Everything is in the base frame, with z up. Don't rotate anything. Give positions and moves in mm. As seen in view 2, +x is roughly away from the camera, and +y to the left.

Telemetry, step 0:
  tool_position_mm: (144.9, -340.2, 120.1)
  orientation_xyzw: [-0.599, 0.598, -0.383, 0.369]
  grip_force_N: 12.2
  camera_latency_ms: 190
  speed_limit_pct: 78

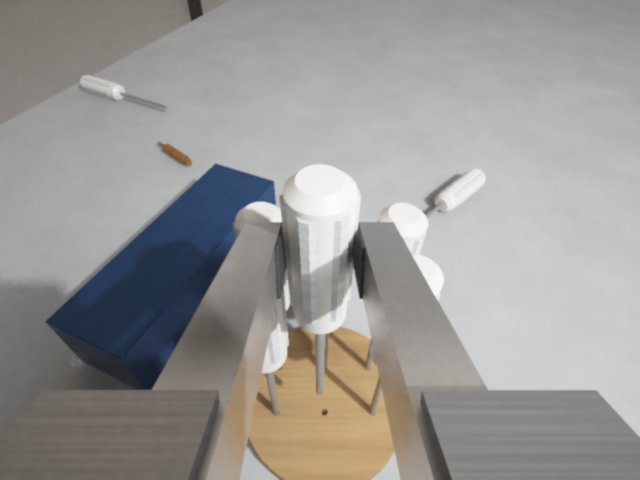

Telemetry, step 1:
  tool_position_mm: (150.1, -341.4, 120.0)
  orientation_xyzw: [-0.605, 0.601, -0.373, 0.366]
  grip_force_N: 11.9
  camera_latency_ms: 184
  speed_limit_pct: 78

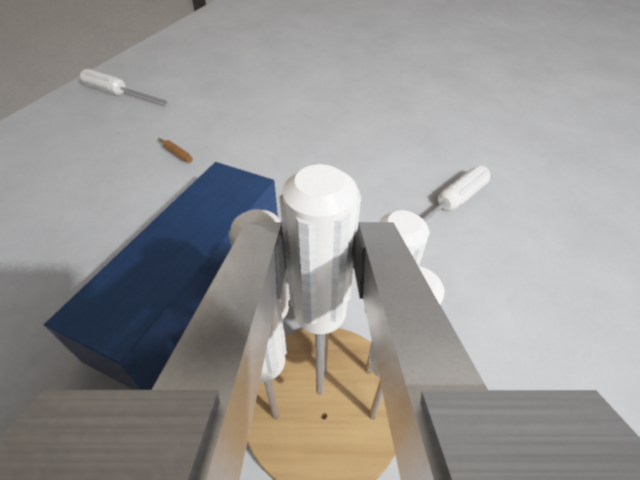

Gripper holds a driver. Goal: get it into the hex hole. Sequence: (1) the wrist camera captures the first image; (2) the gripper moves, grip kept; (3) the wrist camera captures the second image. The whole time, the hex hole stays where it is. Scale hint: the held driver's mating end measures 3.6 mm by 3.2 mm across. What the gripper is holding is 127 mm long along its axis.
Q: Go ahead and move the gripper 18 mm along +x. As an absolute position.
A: (168.1, -341.4, 120.0)
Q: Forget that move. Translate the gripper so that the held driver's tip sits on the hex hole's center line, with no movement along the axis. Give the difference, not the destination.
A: (0.0, -2.5, 0.0)
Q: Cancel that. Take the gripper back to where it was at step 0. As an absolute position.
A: (144.9, -340.2, 120.1)
